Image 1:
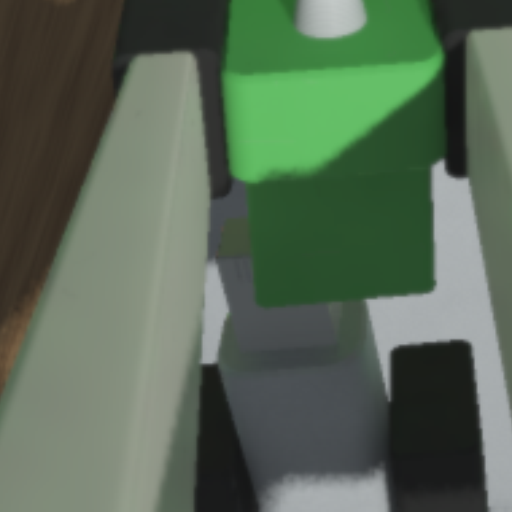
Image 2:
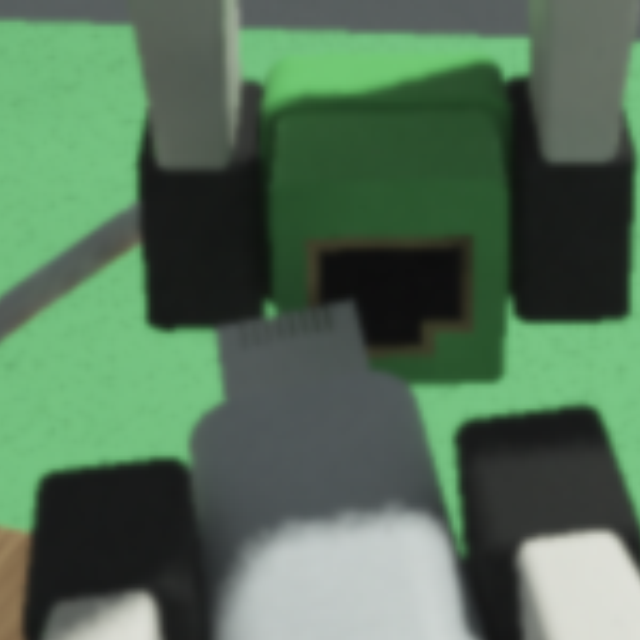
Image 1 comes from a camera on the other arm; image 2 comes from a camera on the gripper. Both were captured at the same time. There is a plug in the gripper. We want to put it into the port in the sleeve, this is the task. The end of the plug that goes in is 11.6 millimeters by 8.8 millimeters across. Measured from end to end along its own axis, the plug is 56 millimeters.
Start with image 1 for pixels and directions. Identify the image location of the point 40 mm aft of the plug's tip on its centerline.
(328, 471)

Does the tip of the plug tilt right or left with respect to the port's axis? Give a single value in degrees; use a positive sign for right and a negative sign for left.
-7

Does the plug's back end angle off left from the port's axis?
no

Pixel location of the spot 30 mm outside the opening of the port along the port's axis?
(355, 458)

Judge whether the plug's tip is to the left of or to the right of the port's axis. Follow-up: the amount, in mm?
left, 8.3 mm

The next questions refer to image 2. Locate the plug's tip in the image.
(289, 346)

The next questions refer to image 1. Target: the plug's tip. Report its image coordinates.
(268, 233)

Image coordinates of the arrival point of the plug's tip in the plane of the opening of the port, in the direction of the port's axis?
(267, 225)

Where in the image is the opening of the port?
(343, 245)

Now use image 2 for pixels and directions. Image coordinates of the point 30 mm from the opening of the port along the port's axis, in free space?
(397, 465)

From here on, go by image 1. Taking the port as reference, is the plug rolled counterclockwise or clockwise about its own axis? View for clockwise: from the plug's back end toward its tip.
counterclockwise

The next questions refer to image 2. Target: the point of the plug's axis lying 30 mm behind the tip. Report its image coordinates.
(331, 571)

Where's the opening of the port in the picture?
(390, 285)

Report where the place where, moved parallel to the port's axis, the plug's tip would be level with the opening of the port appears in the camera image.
(289, 340)

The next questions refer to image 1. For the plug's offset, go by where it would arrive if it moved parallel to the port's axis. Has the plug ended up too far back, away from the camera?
Yes

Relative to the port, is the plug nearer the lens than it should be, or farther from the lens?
Farther

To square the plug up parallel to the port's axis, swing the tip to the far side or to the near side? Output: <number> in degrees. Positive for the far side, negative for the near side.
6

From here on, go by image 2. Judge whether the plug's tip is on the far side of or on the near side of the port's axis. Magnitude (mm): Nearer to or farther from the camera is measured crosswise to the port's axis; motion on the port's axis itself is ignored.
far side, 5.1 mm

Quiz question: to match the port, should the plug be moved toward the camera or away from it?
Toward it
